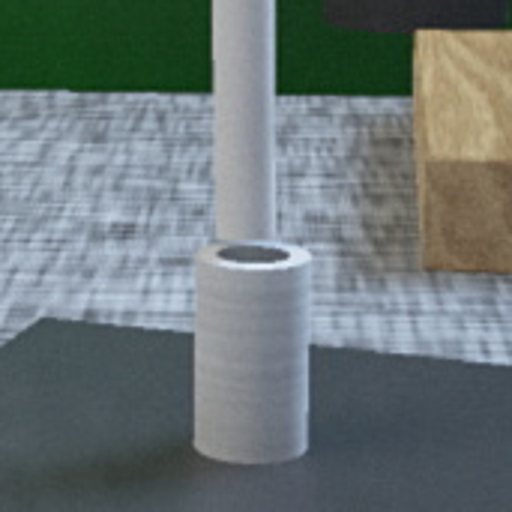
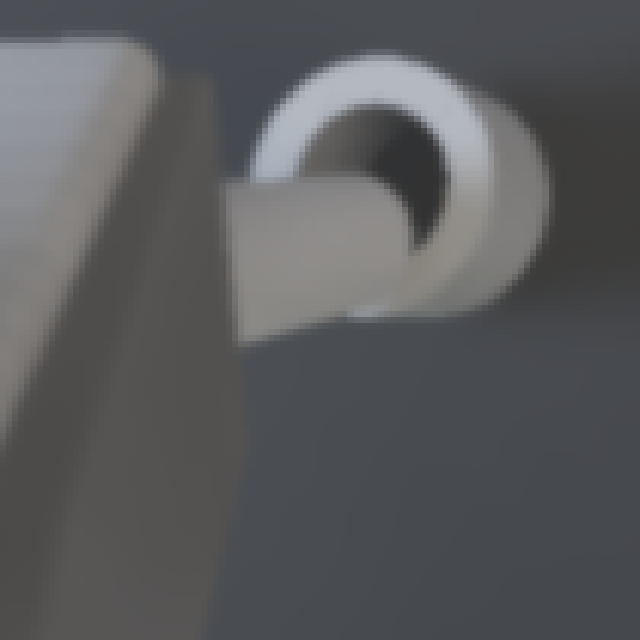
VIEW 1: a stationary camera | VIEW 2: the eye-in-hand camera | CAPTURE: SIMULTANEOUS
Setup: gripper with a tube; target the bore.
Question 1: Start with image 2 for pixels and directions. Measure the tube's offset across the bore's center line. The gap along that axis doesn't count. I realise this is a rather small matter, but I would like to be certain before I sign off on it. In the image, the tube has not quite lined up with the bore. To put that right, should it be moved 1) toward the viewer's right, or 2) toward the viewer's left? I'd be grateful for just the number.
1

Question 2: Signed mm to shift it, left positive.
-1 mm

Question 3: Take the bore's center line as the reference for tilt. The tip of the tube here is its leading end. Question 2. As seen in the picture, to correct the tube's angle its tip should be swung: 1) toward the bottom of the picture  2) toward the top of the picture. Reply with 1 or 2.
1

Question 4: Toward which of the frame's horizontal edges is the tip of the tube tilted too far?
Toward the top edge

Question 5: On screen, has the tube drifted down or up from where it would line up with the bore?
Down

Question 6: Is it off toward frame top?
No
